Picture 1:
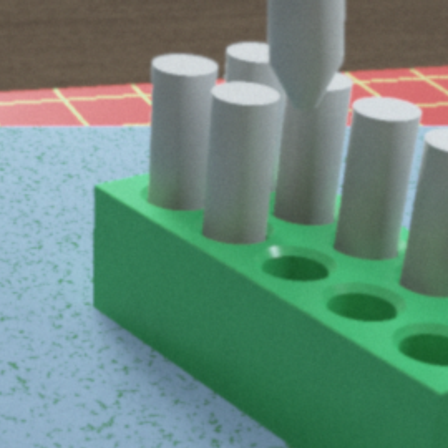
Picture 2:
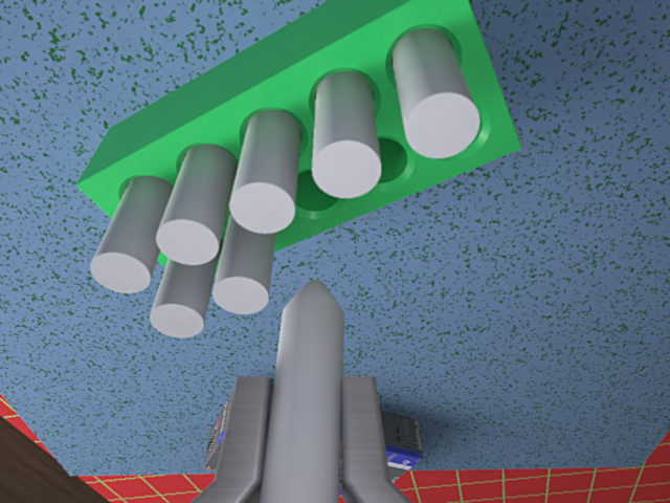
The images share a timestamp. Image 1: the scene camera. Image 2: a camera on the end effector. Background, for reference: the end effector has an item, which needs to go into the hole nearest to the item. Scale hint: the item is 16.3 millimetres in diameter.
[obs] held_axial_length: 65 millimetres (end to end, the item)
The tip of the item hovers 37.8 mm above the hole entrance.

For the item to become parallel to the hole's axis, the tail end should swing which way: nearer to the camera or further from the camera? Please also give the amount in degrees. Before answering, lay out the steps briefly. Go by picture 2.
Tip at (315, 285)
50 mm back along its center line: (301, 474)
If it were straight, that would be at (309, 464)
The difference has a component of 11.3 px further from the camera
At about 2.16 px/mm, that's 11.3 / 2.16 = 5.2 mm
Its tail end leans asin(5.2 / 50) = 6° that way, so its tip points nearer to the camera
Answer: nearer, 6°
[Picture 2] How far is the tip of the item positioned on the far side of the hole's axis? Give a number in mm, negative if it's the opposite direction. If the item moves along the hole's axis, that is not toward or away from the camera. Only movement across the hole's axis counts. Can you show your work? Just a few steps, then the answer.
Picture 2: tip at (315, 285), hole at (314, 194)
Picture 1: tip at (305, 106), hole at (295, 263)
Let g be the gap along the axis, d the offset away from picture 2's camera, and s the offset to the right in picture 2
s ≈ 1.5 mm
In picture 2 it looks 24.7 mm out along the axis: 0.6 g + 0.8 d - 0.01 s = 24.7
In picture 1 it looks 33.8 mm out along the axis: 0.91 g - 0.08 d - 0.4 s = 33.8
Solving: g = 38.0 mm, d = 2.4 mm
Answer: 2.4
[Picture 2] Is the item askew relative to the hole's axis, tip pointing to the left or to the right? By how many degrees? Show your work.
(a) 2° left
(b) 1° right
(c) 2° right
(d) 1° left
Tip at (315, 285)
50 mm back along its center line: (301, 474)
If it were straight, that would be at (309, 464)
The difference has a component of 7.5 px to the left
At about 4.8 px/mm, that's 7.5 / 4.8 = 1.6 mm
Its tail end leans asin(1.6 / 50) = 2° that way, so its tip points to the right
Answer: c
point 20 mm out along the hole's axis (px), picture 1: (305, 182)
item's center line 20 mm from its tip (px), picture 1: (305, 10)
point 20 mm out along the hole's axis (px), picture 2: (312, 235)
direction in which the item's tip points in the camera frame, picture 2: [0.04, -0.75, 0.66]
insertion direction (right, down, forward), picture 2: [0.00, -0.68, 0.73]
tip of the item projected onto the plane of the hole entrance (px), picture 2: (318, 200)
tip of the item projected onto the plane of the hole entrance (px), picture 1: (287, 265)
